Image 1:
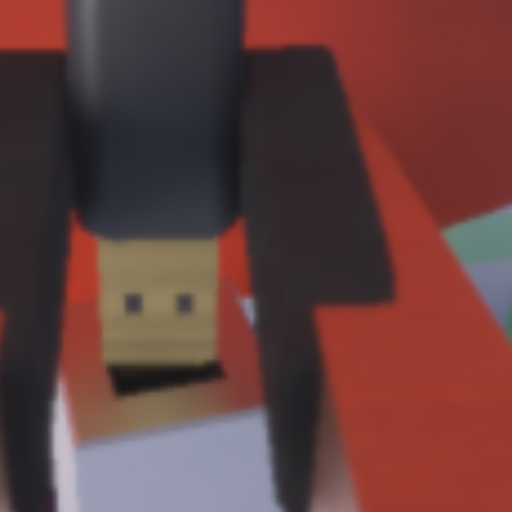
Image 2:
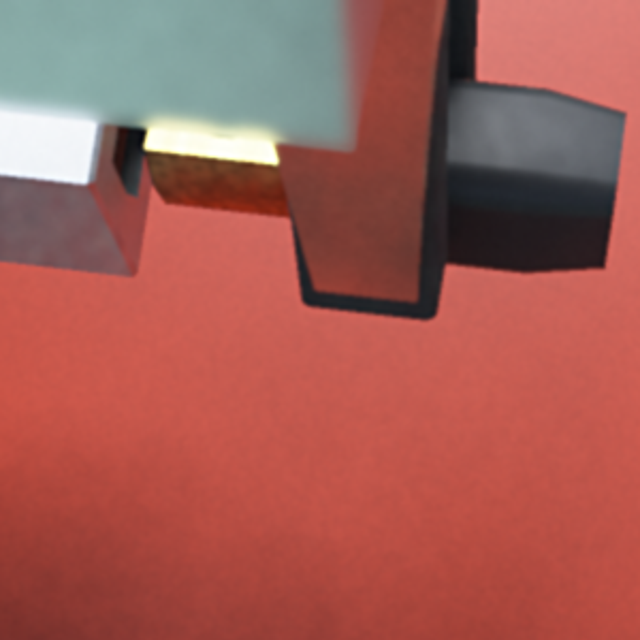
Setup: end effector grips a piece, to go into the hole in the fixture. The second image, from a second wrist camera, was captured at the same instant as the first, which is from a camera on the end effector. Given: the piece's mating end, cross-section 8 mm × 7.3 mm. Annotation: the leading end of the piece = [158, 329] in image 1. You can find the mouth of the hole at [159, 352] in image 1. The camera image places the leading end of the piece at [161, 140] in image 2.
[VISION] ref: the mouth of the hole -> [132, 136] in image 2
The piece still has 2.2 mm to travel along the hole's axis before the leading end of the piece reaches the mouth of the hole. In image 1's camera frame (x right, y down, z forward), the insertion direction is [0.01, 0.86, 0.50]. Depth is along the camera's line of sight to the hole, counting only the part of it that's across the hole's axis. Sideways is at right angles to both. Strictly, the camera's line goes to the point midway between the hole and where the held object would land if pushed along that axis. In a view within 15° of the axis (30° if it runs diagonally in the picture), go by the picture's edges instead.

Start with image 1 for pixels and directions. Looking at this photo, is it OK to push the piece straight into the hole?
No. Roll the piece 12.9° anticlockwise, as seen from its rear end. Then push it straight in.
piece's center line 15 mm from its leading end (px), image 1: [157, 162]
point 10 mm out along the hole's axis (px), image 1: [158, 247]
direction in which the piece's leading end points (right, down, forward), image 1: [0.01, 0.86, 0.50]
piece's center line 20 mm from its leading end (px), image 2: [422, 170]
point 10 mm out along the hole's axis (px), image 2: [262, 151]
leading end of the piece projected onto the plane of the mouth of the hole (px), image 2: [132, 137]
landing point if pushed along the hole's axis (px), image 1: [159, 351]
